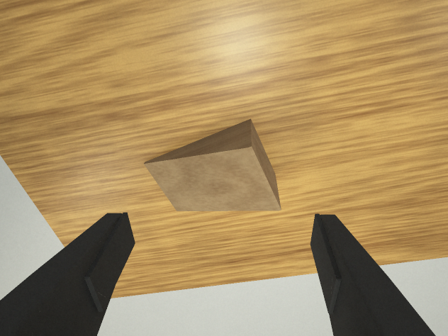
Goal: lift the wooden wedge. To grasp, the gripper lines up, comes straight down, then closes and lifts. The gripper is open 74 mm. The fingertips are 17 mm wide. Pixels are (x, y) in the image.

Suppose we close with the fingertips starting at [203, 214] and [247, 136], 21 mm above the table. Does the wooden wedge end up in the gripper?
No.
